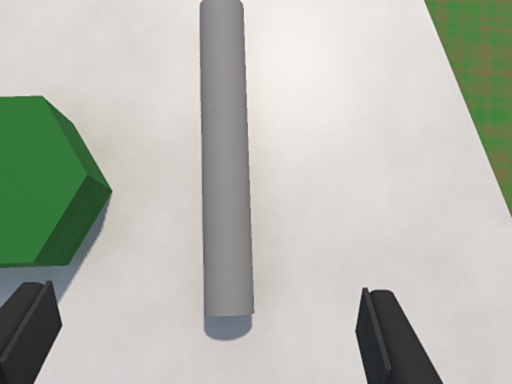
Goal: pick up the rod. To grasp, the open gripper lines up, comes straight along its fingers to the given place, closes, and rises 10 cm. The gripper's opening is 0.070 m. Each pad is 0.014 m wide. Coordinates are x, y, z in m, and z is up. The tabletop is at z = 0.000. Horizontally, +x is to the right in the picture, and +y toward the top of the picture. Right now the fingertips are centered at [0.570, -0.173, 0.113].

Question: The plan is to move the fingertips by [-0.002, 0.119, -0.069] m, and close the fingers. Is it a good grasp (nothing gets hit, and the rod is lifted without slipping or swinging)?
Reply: No
